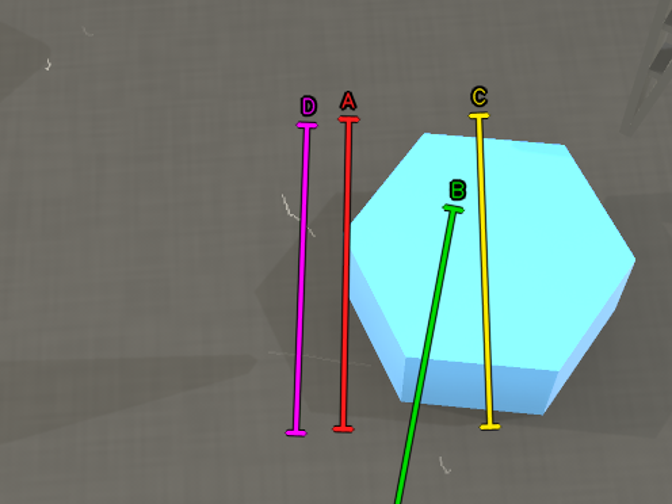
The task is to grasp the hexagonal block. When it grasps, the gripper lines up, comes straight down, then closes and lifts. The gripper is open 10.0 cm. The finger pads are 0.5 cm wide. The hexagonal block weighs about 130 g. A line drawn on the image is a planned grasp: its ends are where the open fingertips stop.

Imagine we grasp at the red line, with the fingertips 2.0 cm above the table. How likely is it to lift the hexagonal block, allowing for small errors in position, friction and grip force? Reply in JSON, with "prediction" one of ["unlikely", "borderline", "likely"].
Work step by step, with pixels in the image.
Open fingertips: [343, 429] and [348, 119]
Way in: clear.
The fingers overlap it by 1.4 cm from their tips.
They meet a corner or a slope.
That's too steep for friction to hold.
Answer: {"prediction": "unlikely"}
